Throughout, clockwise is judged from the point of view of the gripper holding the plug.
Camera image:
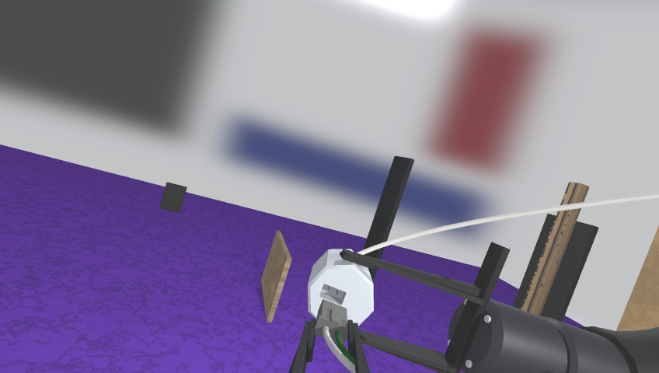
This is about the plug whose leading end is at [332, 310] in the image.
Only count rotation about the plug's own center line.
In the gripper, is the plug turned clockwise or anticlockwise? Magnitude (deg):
clockwise, 20 degrees

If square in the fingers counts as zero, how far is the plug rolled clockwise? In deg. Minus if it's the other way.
20
